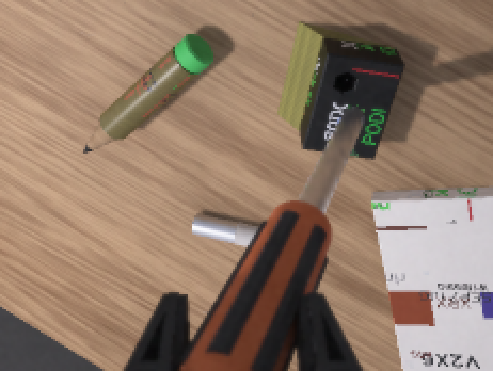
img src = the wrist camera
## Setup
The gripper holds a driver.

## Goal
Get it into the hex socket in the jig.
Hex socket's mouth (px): (345, 83)
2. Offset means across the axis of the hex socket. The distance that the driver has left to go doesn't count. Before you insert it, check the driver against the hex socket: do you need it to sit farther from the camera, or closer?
Closer
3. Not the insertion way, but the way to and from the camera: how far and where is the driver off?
9.6 mm too far from the camera
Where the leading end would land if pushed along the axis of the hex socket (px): (351, 103)
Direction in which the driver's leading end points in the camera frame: [0.32, -0.30, 0.90]
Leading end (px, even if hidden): (354, 115)
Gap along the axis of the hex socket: 9.2 mm
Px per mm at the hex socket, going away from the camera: 2.2
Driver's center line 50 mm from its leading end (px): (328, 170)
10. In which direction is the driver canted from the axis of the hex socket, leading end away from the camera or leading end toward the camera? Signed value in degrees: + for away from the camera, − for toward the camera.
15.0
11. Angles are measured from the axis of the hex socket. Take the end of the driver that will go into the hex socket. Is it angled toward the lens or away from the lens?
Away from the lens
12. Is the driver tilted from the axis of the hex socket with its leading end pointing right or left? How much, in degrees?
Right, 14.7°
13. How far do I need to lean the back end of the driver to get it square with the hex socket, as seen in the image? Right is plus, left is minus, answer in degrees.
14.7°
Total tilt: 20.9°
